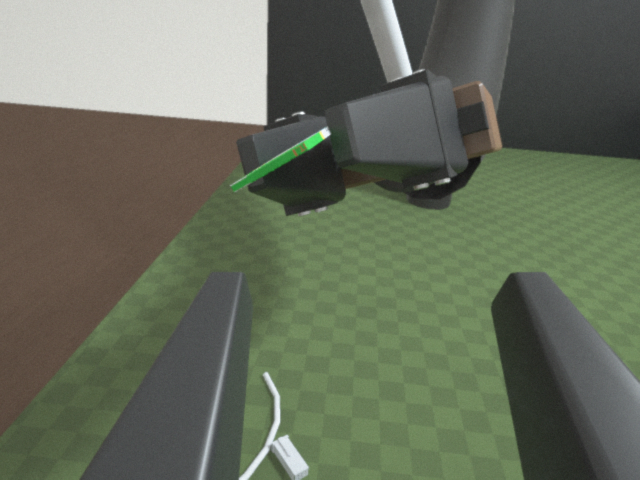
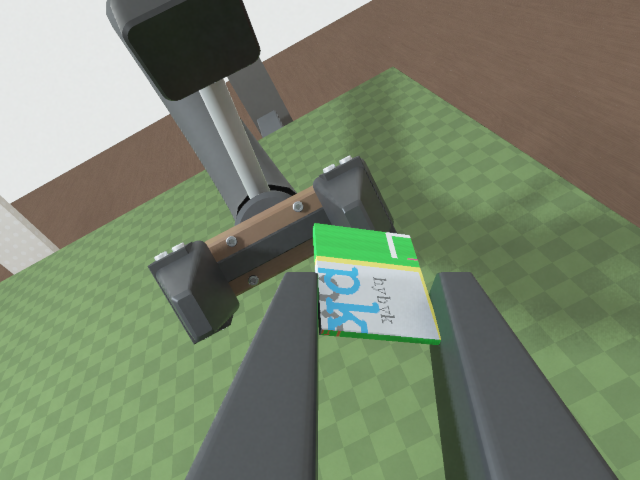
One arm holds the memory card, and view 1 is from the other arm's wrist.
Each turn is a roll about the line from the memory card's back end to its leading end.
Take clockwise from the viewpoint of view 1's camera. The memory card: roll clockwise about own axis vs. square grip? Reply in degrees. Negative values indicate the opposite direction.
-12

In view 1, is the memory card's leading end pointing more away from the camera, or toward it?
Toward

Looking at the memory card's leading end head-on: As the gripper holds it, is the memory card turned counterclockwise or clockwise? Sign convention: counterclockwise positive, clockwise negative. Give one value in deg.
12
